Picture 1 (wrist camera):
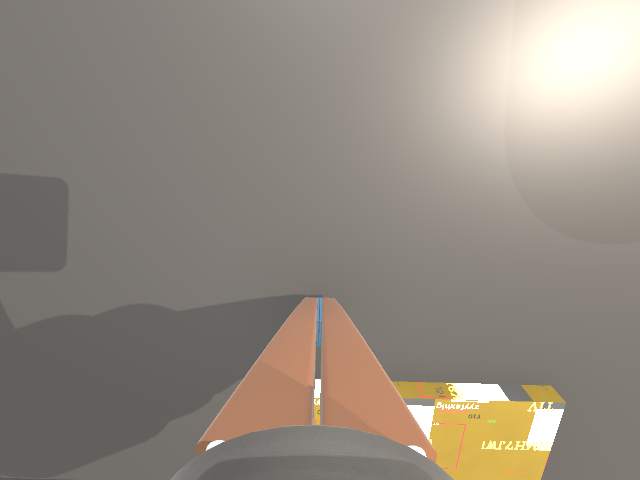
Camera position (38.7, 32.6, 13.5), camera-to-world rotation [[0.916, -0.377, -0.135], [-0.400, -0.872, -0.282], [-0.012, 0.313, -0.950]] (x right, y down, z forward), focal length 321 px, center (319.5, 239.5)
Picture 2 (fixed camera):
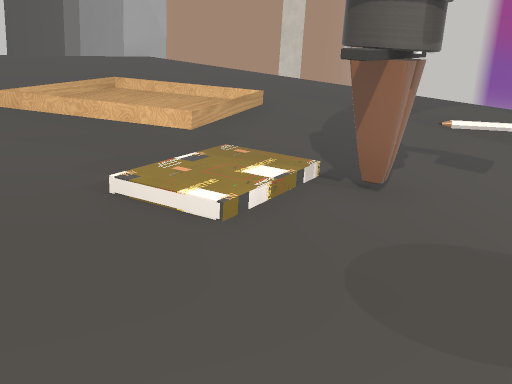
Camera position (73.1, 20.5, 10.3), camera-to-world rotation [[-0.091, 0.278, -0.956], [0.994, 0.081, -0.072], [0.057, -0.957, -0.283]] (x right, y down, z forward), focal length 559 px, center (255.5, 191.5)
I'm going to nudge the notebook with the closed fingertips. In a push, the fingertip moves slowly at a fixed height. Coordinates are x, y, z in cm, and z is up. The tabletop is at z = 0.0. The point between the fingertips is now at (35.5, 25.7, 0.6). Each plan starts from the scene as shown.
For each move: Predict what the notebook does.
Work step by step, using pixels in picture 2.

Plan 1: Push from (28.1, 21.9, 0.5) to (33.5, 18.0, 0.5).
Center of mass: (224, 175)
Path: (317, 154) to (263, 166)
Looking along the push, its line passes 0.1 cm right of the center of mass.
That leaves almost no lever to turn it.
Answer: It slides along with almost no turn.

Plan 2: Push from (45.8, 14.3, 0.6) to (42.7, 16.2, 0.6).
Center of mass: (224, 175)
Path: (175, 215) to (220, 201)
Looking along the push, its line passes 3.6 cm right of the center of mass.
Pushing on the right turns it counterclockwise.
Answer: It slides, and turns counterclockwise by about 5° (seen from above).

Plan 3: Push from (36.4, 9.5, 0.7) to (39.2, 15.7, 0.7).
Center of mass: (224, 175)
Path: (138, 164) to (221, 182)
Looking along the push, its line passes 2.0 cm right of the center of mass.
Pushing on the right turns it counterclockwise.
Answer: It slides, and turns counterclockwise by about 25° (seen from above).

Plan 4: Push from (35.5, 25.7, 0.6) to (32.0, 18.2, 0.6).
Center of mass: (224, 175)
Path: (374, 181) to (268, 161)
Looking along the push, its line passes 5.6 cm right of the center of mass.
Pushing on the right turns it counterclockwise.
Answer: It slides, and turns counterclockwise by about 25° (seen from above).

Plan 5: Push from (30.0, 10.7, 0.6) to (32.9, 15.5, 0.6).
Center of mass: (224, 175)
Path: (176, 148) to (231, 160)
Looking along the push, its line passes 3.4 cm left of the center of mass.
Pushing on the left turns it clockwise.
Answer: It slides, and turns clockwise by about 15° (seen from above).
